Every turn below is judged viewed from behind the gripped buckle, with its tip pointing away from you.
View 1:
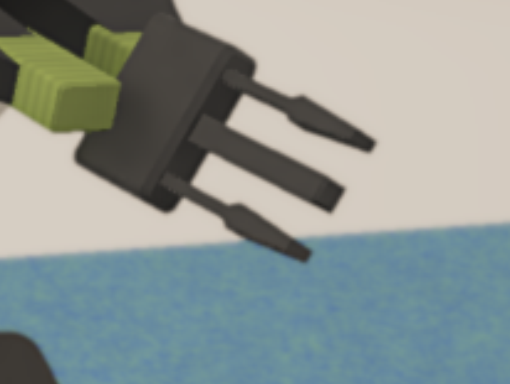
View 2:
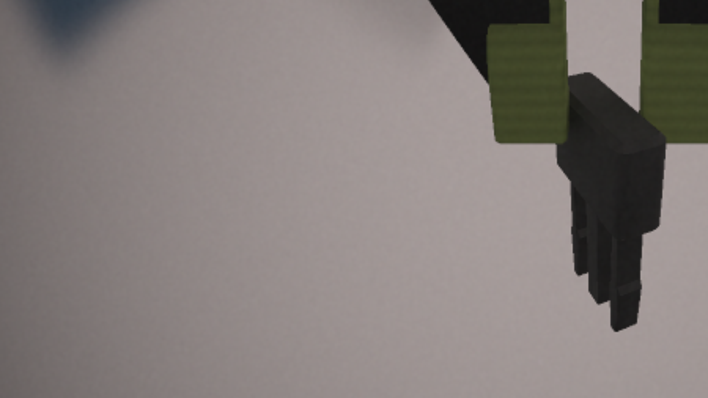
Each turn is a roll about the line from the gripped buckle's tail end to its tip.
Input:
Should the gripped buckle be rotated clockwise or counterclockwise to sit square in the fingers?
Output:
Clockwise
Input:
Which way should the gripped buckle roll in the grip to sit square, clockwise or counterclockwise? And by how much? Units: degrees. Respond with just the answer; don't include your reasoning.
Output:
Clockwise, 27°
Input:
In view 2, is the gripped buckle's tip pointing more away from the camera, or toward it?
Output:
Away
